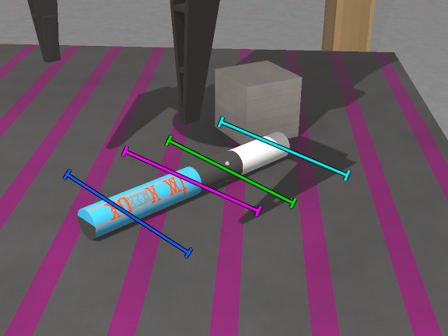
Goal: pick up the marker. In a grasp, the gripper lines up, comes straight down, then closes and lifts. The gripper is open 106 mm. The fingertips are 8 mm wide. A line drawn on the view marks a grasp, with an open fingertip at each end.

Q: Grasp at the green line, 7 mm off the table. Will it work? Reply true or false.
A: true
